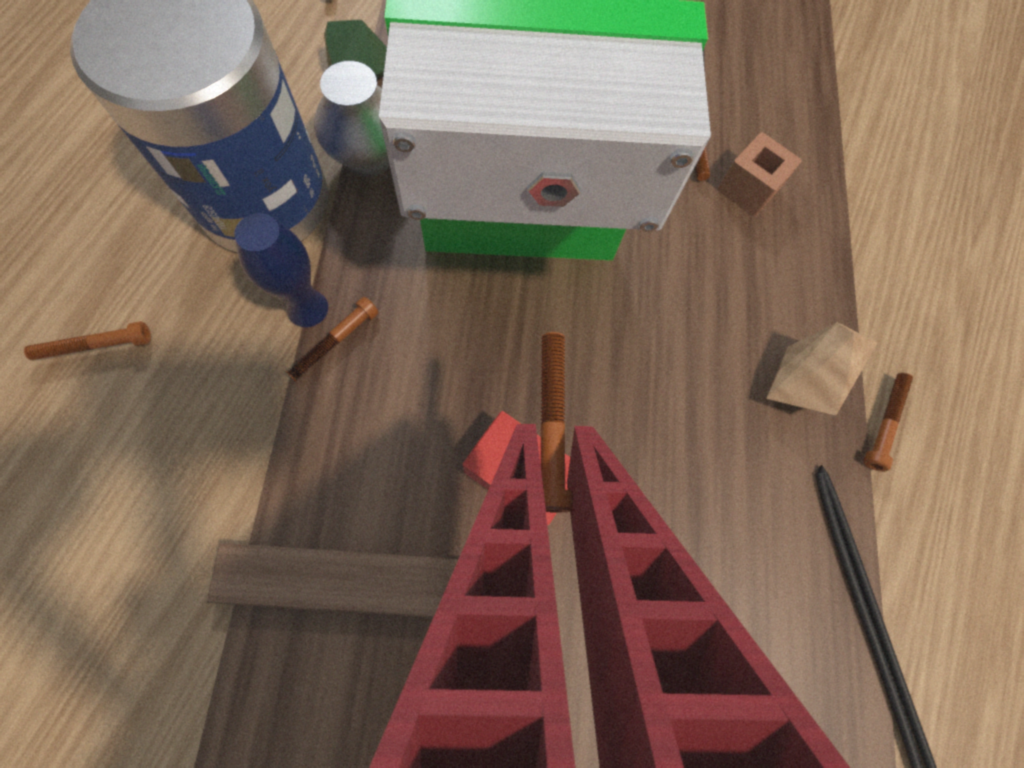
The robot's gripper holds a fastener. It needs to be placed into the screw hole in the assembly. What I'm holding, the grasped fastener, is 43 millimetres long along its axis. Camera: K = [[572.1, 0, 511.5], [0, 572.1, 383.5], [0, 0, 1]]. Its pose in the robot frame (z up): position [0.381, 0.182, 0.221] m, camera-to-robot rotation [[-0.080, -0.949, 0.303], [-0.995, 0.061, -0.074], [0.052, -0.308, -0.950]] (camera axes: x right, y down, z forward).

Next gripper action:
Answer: It's lined up and straight, so guide it straight in.
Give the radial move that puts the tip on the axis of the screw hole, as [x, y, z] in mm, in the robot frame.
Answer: [0.0, 0.0, 0.4]
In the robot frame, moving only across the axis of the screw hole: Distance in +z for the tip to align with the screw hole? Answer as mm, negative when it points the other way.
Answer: 0.4
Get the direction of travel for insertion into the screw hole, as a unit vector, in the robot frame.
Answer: [0.99, -0.11, 0.00]
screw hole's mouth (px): (554, 192)
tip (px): (553, 336)
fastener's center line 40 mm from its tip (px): (552, 497)
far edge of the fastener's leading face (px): (553, 340)
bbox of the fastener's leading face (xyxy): [541, 331, 564, 340]
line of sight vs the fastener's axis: 67.2 degrees
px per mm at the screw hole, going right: 3.7
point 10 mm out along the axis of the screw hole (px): (553, 224)
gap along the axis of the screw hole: 42.2 mm
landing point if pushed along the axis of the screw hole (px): (553, 193)
